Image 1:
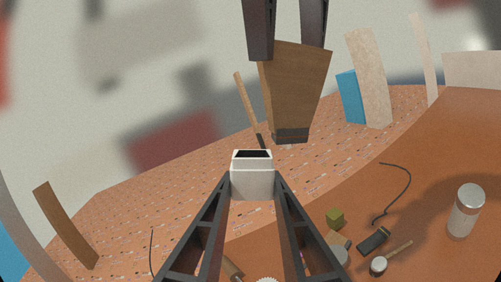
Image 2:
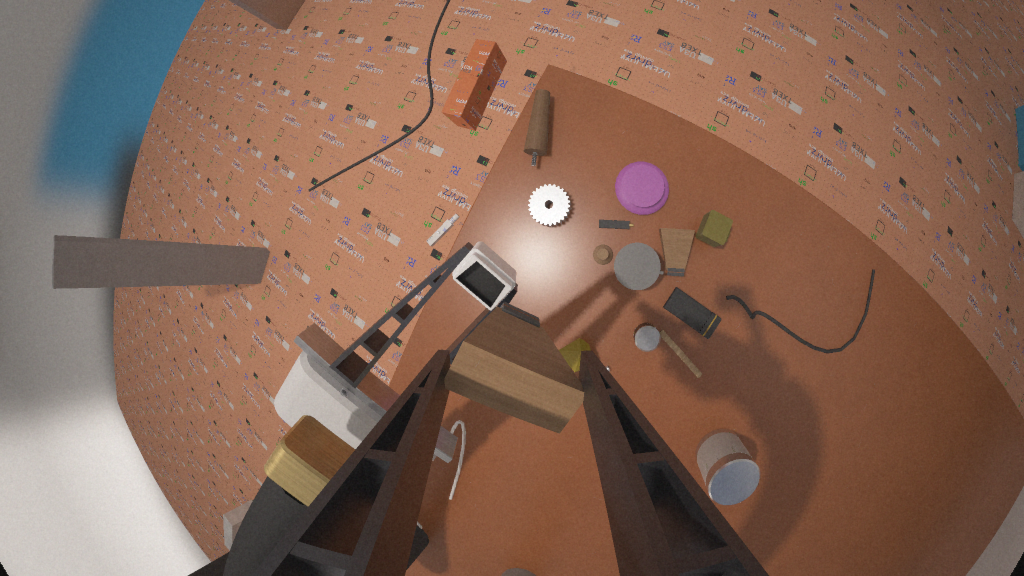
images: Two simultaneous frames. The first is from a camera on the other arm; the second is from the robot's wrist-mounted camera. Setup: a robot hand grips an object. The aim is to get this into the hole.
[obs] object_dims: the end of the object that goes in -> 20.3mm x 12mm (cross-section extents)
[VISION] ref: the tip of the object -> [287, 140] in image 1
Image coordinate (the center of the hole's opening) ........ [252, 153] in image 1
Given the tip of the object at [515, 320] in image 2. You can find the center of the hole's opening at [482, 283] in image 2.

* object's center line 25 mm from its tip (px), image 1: [291, 97]
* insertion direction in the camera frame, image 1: [0.01, 0.96, 0.27]
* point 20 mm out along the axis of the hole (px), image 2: [476, 297]
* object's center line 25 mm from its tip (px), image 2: [515, 347]
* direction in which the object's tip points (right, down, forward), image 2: [0.02, -0.28, 0.96]
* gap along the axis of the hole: 8.0 mm
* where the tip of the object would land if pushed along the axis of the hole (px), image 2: [515, 313]
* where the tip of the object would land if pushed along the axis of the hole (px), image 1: [286, 153]

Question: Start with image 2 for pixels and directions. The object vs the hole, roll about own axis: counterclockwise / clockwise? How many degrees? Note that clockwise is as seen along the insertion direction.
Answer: counterclockwise, 15.1°

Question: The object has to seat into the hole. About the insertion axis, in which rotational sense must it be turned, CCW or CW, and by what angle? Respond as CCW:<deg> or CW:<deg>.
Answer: CW:15.1

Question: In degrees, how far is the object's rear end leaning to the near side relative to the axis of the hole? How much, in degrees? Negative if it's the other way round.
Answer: -2.0

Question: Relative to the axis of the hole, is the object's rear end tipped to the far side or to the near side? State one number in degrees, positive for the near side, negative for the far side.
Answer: -2.0

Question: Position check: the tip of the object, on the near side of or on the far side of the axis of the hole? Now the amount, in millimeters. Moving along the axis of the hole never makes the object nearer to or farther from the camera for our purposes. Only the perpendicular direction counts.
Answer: far side, 11.0 mm

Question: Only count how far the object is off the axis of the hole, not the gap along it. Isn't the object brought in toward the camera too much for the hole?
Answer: No

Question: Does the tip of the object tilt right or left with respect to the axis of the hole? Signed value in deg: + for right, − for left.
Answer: -1.4

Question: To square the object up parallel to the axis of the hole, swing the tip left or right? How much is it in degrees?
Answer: right, 1.4°

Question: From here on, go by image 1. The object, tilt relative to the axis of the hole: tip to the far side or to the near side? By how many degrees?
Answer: far side, 0.7°
